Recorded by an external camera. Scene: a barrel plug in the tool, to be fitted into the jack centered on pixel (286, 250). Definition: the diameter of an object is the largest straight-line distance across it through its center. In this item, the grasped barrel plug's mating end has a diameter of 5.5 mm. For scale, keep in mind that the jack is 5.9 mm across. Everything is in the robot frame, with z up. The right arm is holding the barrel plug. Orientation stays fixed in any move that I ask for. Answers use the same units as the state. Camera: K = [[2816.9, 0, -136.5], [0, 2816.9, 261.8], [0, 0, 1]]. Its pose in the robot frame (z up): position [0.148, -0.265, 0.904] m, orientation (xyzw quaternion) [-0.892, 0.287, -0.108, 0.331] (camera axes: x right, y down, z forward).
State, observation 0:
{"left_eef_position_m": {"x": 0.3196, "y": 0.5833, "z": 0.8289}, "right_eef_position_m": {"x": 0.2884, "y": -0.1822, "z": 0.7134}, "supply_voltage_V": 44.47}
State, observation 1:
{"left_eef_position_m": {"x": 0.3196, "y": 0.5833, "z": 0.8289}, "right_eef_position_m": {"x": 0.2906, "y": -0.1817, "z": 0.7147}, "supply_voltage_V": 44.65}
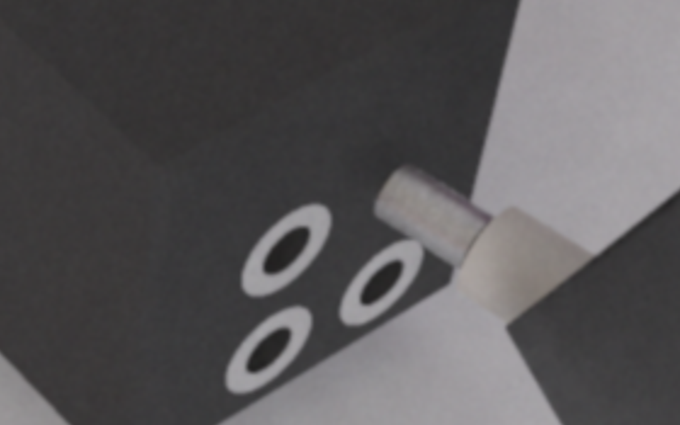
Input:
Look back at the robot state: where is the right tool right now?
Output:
{"x": 0.2906, "y": -0.1817, "z": 0.7147}
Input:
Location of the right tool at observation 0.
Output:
{"x": 0.2884, "y": -0.1822, "z": 0.7134}
